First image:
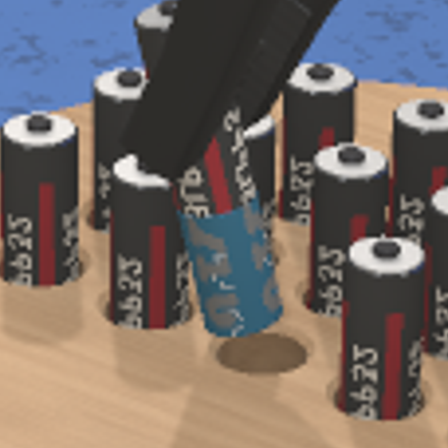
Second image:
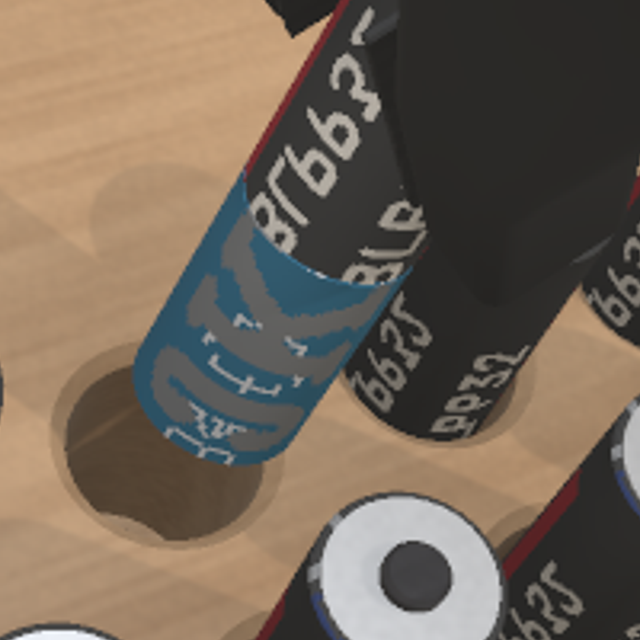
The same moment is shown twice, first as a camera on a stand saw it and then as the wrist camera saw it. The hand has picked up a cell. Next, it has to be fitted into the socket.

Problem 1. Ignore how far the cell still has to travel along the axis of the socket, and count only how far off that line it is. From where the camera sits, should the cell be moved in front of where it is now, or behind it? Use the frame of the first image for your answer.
in front
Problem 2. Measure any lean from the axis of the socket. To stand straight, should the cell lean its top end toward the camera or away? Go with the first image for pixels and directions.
toward
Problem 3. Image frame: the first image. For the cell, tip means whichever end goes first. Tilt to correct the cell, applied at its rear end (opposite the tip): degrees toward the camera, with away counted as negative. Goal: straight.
4°
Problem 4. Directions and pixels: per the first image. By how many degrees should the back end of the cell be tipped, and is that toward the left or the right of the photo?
13°, toward the right.
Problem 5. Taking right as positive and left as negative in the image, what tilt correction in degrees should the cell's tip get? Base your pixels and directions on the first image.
-13°
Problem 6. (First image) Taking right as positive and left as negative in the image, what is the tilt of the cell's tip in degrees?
13°
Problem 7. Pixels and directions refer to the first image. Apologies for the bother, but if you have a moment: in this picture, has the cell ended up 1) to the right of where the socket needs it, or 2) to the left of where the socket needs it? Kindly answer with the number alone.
2
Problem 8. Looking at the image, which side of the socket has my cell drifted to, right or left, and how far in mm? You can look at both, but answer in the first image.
Left, 2.4 mm
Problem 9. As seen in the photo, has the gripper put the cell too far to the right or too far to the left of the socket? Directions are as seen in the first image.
It has put it too far to the left.
